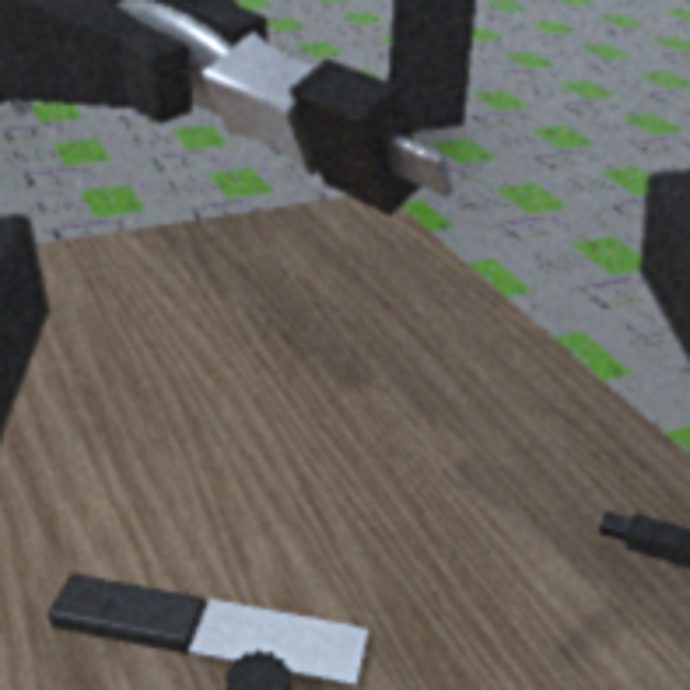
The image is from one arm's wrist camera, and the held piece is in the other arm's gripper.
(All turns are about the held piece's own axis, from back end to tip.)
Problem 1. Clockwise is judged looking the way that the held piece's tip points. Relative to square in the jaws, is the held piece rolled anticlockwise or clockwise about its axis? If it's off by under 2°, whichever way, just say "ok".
Clockwise

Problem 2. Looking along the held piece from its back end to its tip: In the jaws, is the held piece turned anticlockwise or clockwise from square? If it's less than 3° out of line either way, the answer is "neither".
Clockwise
